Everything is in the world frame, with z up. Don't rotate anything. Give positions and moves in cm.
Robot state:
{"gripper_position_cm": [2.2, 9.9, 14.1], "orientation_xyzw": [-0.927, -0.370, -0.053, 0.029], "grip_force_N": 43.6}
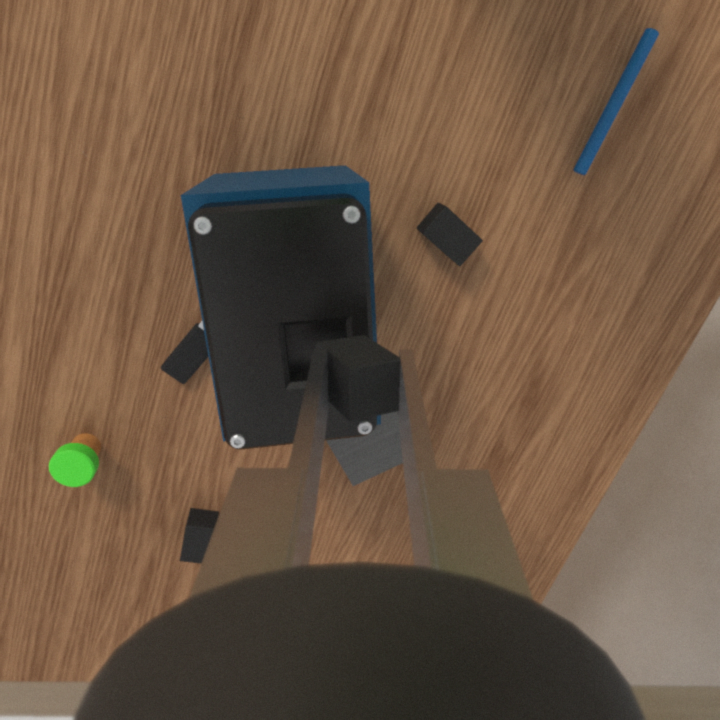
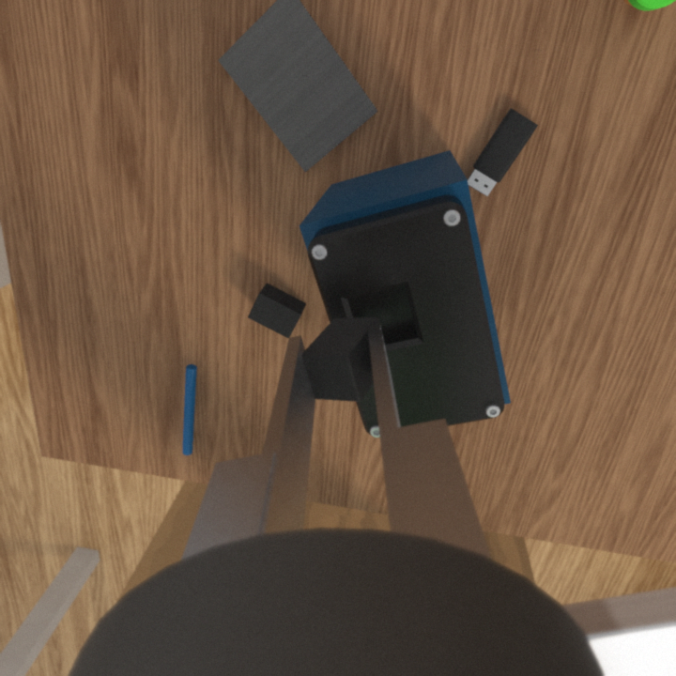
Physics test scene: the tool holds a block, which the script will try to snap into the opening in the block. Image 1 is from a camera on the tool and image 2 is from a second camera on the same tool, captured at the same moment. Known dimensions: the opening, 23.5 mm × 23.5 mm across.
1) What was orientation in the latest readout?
[-0.927, -0.370, -0.053, 0.029]
